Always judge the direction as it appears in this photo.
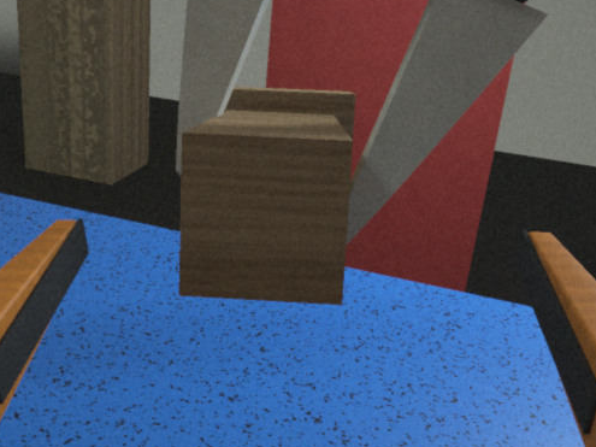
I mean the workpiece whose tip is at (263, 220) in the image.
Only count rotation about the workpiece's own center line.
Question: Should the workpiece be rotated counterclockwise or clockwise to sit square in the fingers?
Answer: Clockwise

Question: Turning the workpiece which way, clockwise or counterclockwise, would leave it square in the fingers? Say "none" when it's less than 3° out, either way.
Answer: Clockwise

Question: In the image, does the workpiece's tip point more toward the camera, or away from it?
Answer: Toward
